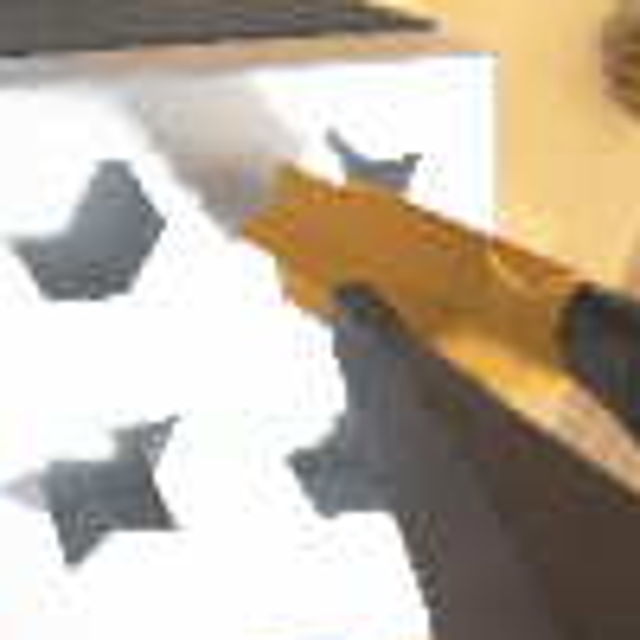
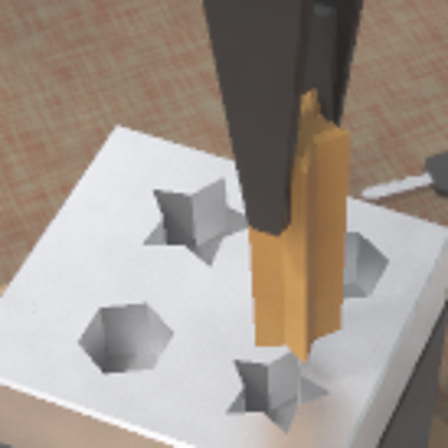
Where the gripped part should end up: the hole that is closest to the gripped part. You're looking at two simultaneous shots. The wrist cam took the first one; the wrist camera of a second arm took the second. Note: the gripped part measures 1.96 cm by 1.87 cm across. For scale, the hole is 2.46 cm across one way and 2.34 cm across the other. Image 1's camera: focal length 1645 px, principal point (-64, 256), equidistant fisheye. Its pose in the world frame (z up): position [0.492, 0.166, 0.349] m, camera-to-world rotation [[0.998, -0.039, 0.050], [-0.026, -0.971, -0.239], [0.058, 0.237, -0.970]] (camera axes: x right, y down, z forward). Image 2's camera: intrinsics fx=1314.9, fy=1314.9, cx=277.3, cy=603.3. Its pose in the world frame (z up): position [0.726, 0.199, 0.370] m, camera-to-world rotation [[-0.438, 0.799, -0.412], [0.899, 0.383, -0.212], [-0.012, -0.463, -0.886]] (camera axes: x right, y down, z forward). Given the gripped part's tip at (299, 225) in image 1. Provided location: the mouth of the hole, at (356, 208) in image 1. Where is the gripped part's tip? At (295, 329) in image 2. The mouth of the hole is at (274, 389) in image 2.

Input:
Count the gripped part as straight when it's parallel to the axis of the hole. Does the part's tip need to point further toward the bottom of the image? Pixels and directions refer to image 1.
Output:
No

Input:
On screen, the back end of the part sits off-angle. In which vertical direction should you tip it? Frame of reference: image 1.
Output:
Down
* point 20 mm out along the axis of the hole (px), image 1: (401, 240)
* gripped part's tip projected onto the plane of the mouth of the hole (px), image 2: (295, 353)
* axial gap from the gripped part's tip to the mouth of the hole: 8.9 mm

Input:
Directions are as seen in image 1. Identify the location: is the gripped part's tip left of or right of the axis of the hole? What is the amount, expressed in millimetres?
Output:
11.0 mm left
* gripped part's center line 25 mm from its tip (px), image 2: (294, 259)
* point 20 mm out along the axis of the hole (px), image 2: (273, 332)

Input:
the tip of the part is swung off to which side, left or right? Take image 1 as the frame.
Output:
left

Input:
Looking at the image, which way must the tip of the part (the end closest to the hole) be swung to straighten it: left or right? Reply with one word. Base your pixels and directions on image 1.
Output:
right
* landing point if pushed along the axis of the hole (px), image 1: (283, 211)
